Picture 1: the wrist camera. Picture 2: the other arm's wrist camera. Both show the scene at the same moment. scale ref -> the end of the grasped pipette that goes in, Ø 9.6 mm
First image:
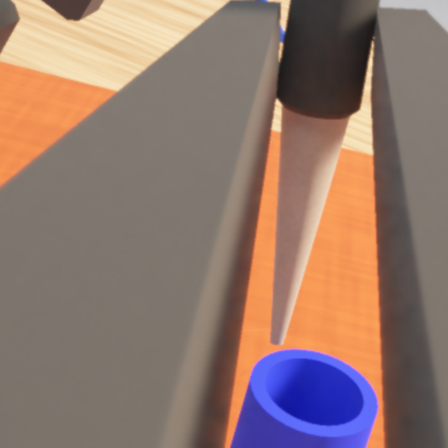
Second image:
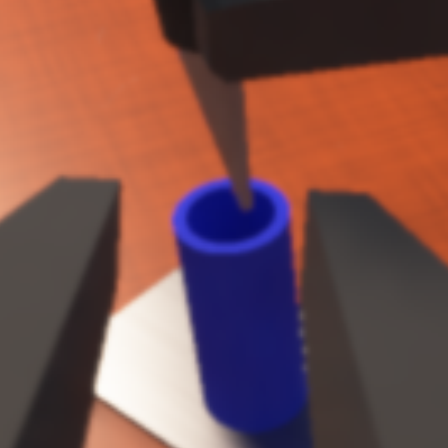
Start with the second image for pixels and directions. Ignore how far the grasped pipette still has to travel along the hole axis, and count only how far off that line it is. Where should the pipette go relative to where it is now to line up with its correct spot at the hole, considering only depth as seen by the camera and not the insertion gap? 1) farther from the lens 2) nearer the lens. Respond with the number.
1

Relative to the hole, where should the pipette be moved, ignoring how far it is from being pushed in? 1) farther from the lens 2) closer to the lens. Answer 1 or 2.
1
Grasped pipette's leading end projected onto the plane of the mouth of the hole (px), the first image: (264, 382)

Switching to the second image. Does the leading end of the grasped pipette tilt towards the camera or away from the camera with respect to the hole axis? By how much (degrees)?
7° away

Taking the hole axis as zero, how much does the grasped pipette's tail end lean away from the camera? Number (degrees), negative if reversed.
-7
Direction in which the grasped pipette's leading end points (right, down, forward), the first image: [-0.17, 0.97, 0.17]

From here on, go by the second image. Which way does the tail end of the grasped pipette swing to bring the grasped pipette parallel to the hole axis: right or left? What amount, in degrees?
4° right

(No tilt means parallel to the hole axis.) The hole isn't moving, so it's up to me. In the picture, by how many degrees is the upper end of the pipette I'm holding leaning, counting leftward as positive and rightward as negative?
4°
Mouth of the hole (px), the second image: (230, 214)
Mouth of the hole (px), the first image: (314, 390)
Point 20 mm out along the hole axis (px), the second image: (217, 112)
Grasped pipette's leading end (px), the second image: (246, 205)
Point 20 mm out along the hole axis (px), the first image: (351, 271)
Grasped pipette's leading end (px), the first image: (276, 342)
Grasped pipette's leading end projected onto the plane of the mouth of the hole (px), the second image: (250, 239)
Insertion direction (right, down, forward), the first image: [-0.27, 0.93, 0.26]
